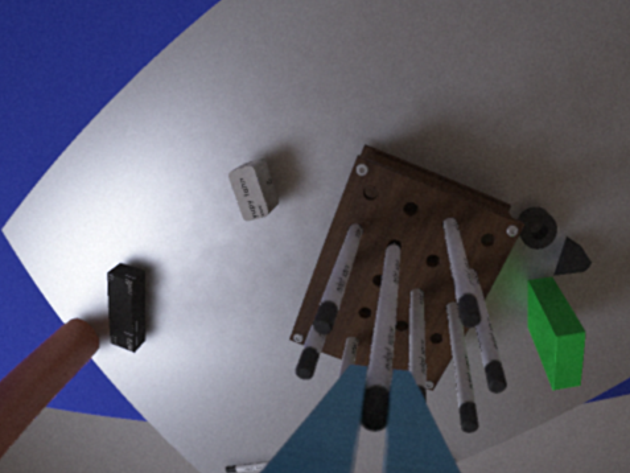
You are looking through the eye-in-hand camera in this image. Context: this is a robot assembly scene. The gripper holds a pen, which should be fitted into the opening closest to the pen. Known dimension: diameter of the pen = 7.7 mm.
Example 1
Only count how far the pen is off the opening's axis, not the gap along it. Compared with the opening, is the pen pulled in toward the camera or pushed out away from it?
Pulled in
